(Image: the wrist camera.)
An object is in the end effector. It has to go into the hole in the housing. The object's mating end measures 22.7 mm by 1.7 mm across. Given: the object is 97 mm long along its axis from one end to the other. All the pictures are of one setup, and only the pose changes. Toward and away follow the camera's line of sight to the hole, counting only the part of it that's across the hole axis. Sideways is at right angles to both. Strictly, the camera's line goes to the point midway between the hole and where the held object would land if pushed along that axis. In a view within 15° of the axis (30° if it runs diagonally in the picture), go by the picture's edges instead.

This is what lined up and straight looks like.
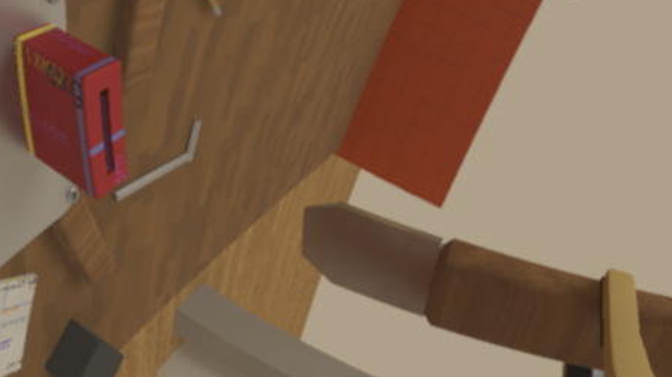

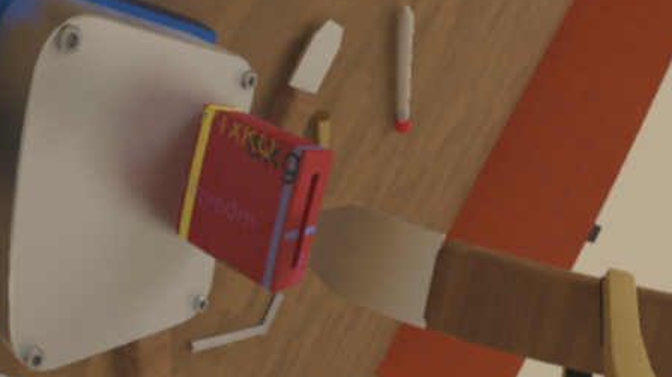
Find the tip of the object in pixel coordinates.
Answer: (313, 238)
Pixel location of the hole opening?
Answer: (304, 222)
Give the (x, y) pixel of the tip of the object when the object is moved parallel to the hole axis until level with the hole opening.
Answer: (301, 232)

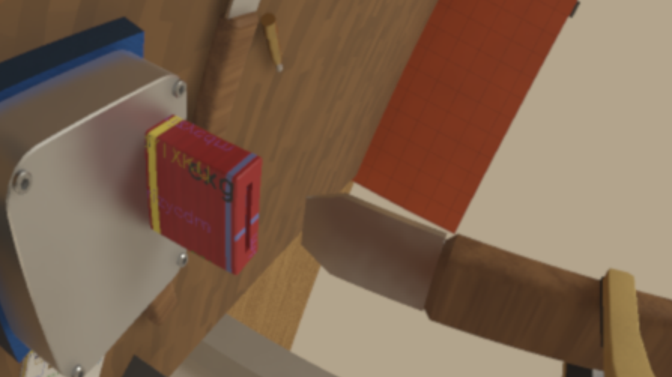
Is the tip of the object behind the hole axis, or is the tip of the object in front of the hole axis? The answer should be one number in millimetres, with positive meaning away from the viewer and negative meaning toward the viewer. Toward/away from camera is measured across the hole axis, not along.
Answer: -33.5
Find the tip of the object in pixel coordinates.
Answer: (304, 221)
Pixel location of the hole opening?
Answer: (248, 219)
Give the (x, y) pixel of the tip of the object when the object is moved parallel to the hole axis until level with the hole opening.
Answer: (206, 174)

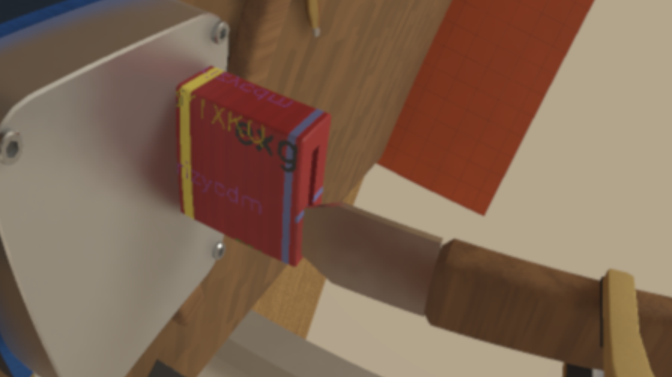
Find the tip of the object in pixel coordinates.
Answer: (303, 231)
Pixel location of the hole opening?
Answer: (311, 194)
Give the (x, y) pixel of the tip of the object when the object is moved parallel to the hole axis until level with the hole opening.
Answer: (299, 229)

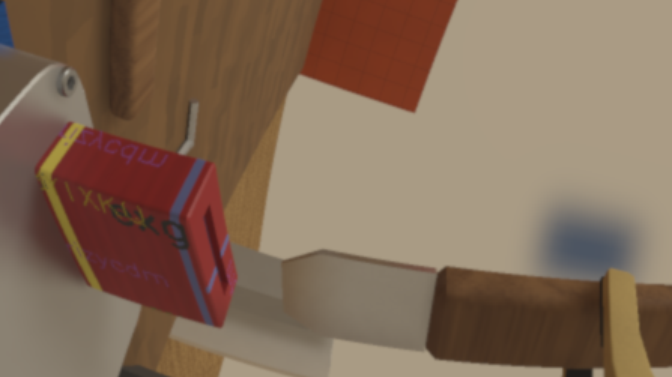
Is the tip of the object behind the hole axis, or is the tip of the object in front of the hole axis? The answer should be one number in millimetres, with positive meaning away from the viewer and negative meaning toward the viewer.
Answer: +9.6
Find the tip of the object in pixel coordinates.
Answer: (282, 287)
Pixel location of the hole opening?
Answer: (216, 253)
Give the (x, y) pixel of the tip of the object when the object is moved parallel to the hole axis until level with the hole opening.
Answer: (227, 274)

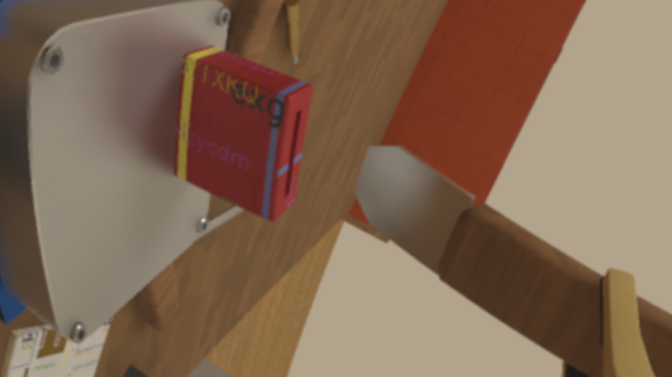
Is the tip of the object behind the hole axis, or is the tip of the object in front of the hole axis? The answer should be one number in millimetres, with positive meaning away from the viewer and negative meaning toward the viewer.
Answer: +1.3
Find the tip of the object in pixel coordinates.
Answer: (362, 168)
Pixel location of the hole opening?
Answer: (292, 154)
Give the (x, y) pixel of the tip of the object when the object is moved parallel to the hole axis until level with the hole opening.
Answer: (297, 143)
